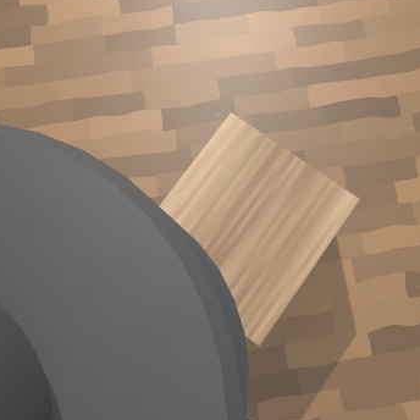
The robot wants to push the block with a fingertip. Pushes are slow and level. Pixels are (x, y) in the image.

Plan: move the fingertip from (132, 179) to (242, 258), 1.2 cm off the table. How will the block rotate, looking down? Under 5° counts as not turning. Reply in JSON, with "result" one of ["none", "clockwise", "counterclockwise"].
{"result": "counterclockwise"}
